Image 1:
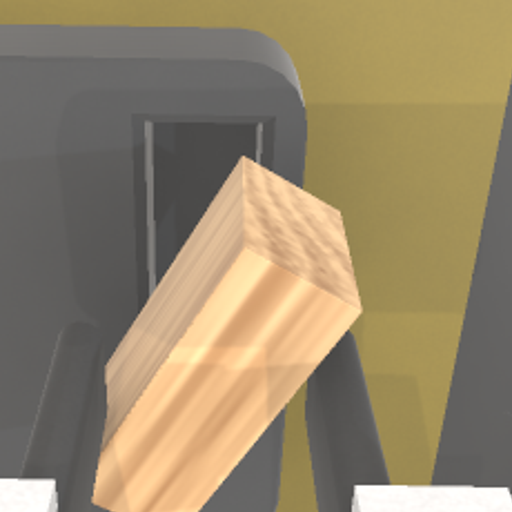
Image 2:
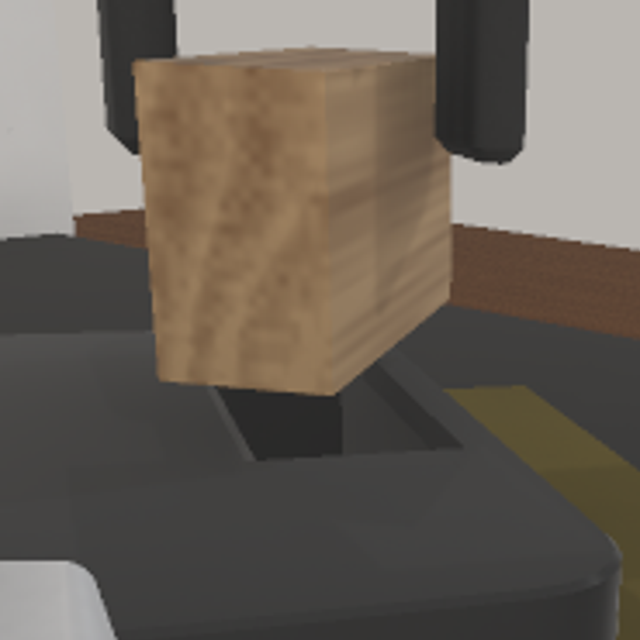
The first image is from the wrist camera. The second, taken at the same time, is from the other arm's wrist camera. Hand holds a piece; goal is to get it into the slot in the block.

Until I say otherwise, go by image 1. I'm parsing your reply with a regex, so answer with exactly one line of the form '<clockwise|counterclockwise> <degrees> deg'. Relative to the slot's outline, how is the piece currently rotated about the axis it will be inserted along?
clockwise 30 deg
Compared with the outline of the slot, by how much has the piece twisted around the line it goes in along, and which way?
Clockwise, 30°.
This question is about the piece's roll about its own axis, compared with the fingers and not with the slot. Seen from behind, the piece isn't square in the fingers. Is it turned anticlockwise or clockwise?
clockwise
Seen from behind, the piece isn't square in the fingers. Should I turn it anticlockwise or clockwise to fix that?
anticlockwise
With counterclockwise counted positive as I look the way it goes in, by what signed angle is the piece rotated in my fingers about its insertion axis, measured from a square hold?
-30°
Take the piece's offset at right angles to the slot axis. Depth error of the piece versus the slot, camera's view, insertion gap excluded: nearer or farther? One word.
farther
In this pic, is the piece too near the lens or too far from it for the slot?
Too far
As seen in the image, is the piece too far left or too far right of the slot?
Too far right
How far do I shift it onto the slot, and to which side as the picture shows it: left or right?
1.8 mm to the left
